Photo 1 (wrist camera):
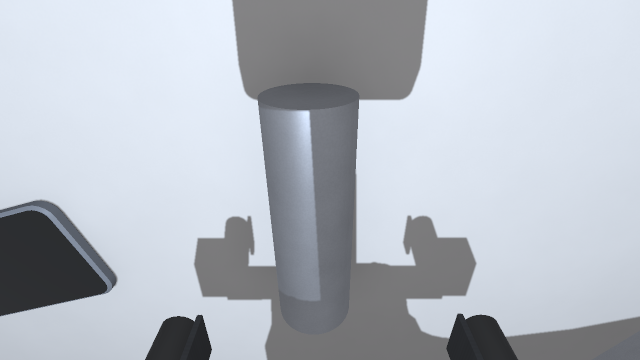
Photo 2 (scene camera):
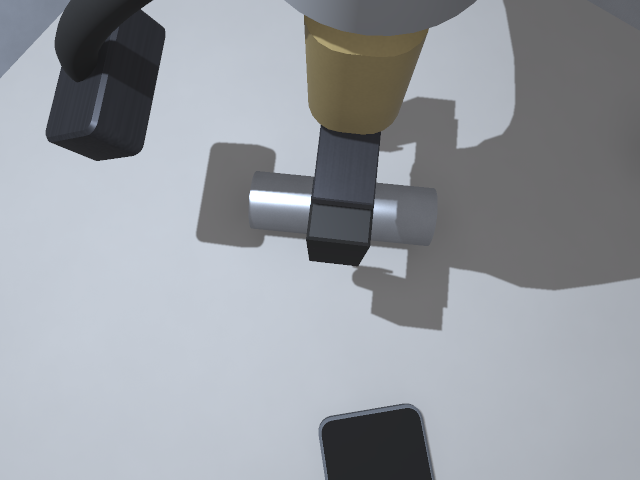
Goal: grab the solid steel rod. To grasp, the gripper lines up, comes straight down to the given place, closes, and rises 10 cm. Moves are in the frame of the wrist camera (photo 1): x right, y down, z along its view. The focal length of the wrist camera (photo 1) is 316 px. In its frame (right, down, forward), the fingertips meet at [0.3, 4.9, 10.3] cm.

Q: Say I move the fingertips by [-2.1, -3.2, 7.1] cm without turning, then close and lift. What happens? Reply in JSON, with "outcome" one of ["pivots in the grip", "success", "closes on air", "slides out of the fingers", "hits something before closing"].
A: {"outcome": "success"}

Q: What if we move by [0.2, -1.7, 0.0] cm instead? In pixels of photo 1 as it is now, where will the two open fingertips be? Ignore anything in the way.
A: [215, 278] and [458, 277]

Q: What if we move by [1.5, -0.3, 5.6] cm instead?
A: [276, 271] and [434, 270]

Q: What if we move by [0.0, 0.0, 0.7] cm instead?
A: [215, 322] and [442, 321]

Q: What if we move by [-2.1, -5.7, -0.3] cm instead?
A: [137, 156] and [387, 155]
